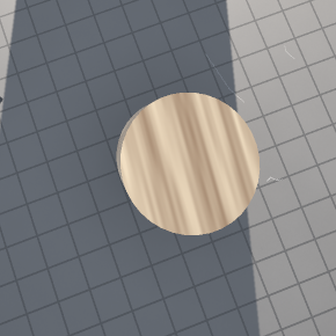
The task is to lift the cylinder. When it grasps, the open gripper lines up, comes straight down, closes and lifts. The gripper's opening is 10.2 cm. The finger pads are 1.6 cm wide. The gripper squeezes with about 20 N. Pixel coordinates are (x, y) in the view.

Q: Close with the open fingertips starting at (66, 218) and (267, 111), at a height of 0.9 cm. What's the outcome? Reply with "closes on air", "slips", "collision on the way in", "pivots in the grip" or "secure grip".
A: secure grip
